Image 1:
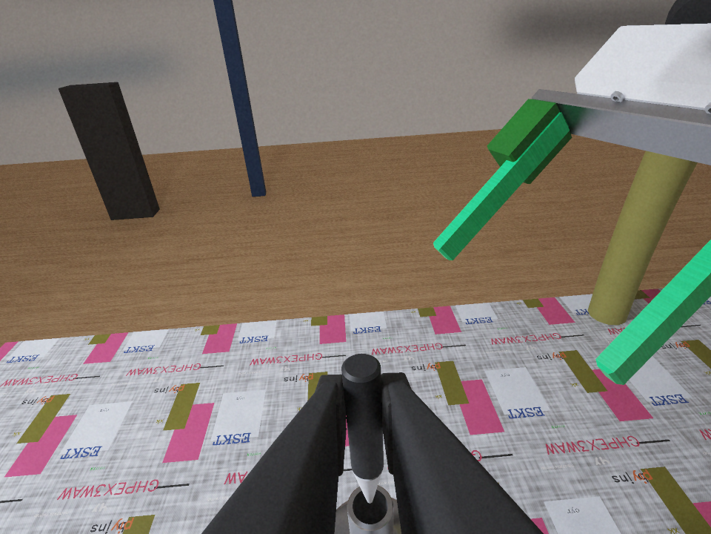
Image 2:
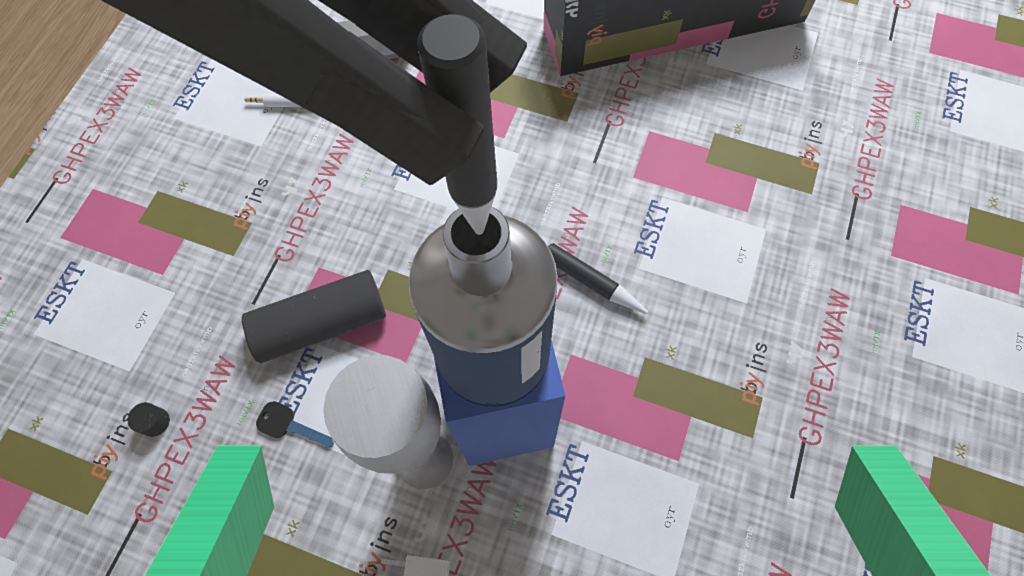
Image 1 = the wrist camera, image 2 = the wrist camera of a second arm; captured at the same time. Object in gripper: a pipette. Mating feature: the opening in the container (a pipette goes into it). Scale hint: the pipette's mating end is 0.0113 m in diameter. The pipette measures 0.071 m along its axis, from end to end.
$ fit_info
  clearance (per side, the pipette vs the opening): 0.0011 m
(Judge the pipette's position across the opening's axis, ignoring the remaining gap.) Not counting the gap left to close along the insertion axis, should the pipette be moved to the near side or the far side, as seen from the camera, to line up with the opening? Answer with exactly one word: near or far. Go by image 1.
near
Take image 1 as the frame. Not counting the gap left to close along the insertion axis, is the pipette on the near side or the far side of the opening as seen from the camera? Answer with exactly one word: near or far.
far
